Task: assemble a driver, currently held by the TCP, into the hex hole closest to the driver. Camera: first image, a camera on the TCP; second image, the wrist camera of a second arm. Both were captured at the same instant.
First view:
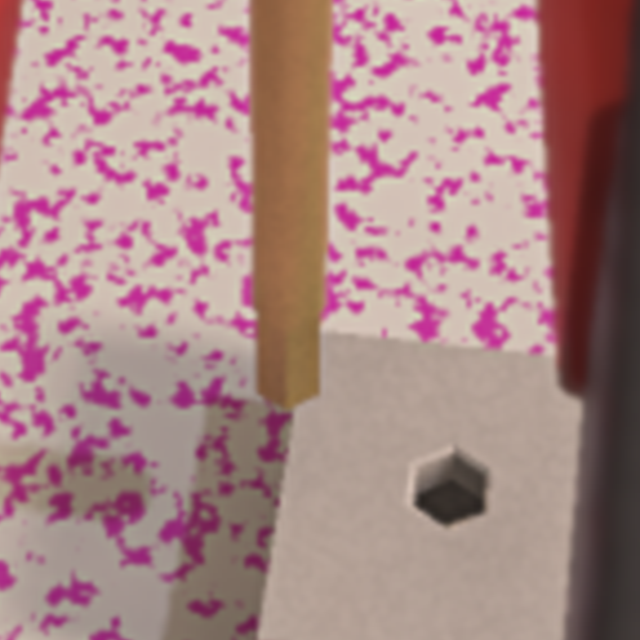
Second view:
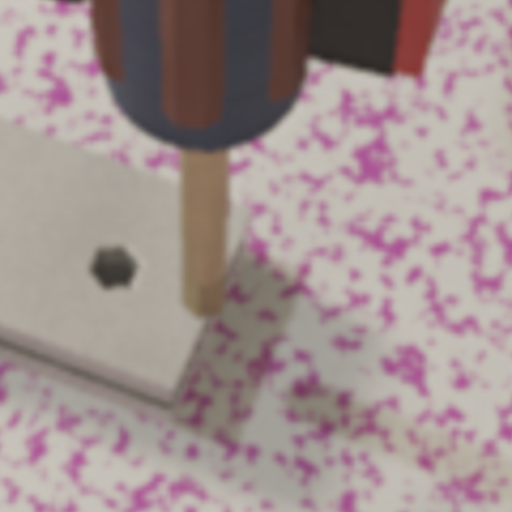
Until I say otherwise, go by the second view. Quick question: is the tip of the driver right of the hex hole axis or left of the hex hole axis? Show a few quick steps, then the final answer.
Bottom at (204, 300), hex hole at (115, 267)
Gap along the axis ≈ 6.7 mm
Pushed straight in, it lands at (201, 325)
Its miss has a component of 89.8 px right
Scale that way ≈ 8.43 px/mm
Offset = 89.8 / 8.43 = 10.7 mm
Answer: right
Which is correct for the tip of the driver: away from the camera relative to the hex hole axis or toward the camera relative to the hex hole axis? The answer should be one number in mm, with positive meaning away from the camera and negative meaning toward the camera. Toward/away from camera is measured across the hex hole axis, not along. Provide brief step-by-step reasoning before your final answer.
The second view: bottom at (204, 300), hex hole at (115, 267)
The first view: bottom at (288, 381), hex hole at (449, 487)
Let g be the gap along the axis, d the offset away from the second view's camera, and s the offset to the right in the second view
s ≈ 10.6 mm
In the second view it looks -3.5 mm out along the axis: 0.45 g + 0.89 d - 0.03 s = -3.5
In the first view it looks 7.0 mm out along the axis: 0.51 g - 0.84 d - 0.21 s = 7.0
Solving: g = 6.7 mm, d = -6.9 mm
Answer: -6.9
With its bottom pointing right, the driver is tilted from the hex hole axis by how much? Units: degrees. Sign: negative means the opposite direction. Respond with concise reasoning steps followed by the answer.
Bottom at (204, 300)
50 mm back along its center line: (205, 91)
If it were straight, that would be at (225, 83)
The difference has a component of 19.6 px left
At about 9.98 px/mm, that's 19.6 / 9.98 = 2.0 mm
Its tail end leans asin(2.0 / 50) = 2° that way, so its bottom points right
Answer: 2
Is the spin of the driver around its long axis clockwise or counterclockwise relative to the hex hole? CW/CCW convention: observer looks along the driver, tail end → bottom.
counterclockwise
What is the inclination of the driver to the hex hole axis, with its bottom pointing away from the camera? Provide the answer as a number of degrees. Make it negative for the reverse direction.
1
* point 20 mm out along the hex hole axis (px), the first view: (452, 331)
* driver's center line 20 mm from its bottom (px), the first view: (289, 210)
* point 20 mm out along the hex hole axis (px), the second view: (118, 188)
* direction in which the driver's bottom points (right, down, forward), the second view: [0.00, 0.46, 0.89]
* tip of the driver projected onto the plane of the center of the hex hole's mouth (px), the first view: (290, 431)
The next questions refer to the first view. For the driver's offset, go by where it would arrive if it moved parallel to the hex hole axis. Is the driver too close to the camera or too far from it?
Too far
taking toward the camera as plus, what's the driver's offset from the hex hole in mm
-4.8 mm
